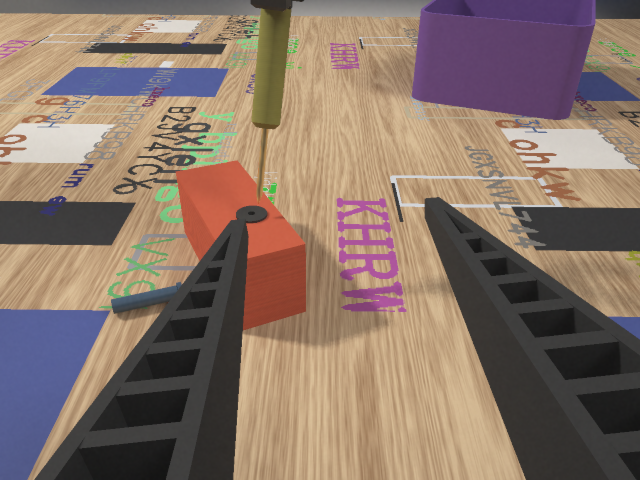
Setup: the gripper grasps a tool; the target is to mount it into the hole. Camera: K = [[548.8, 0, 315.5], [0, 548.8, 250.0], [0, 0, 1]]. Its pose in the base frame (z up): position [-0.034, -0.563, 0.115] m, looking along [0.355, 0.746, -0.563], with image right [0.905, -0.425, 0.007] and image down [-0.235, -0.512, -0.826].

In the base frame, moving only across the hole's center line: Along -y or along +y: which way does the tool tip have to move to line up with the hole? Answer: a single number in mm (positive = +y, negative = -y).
+2.3

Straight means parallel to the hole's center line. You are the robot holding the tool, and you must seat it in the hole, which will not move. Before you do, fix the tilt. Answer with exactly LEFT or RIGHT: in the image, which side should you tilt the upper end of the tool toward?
LEFT

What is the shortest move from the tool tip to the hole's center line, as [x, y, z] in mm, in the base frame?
[-2.5, 2.3, 0.0]

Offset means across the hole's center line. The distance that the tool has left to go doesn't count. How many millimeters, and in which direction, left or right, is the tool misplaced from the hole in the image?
3.1 mm, right

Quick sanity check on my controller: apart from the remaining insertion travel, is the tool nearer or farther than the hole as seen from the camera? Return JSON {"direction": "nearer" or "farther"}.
{"direction": "nearer"}

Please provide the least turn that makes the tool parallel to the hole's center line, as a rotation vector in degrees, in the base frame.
[14, -14, 0]

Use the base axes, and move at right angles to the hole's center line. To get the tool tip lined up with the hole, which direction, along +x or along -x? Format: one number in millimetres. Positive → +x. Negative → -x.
-2.5

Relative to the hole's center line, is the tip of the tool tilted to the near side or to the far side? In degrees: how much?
near side, 18 degrees

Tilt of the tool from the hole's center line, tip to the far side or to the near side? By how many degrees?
near side, 18 degrees
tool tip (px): (258, 204)
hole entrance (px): (251, 213)
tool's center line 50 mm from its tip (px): (269, 81)
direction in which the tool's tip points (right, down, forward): [-0.12, 0.96, 0.26]
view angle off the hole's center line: 60 degrees
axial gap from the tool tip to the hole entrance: 5.1 mm
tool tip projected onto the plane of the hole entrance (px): (258, 214)
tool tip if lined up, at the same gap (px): (250, 202)
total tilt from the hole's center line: 20 degrees
